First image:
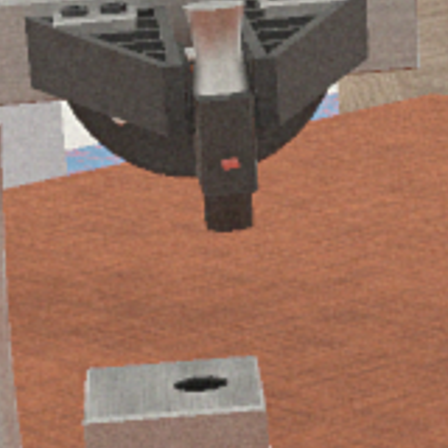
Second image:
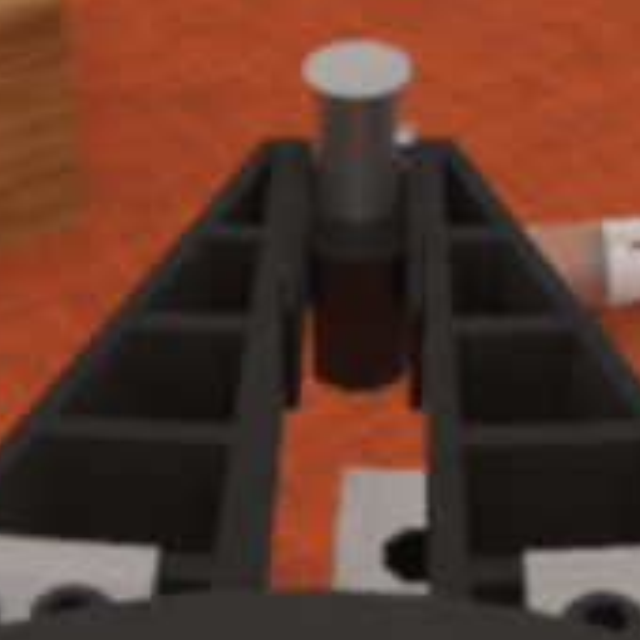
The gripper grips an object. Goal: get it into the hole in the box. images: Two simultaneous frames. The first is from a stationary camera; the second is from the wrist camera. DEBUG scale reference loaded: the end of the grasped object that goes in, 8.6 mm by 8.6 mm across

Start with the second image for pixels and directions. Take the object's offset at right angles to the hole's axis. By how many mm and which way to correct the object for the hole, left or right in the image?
7.3 mm right

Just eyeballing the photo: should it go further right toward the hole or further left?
It should go further right.

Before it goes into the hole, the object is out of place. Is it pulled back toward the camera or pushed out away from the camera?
Pushed out
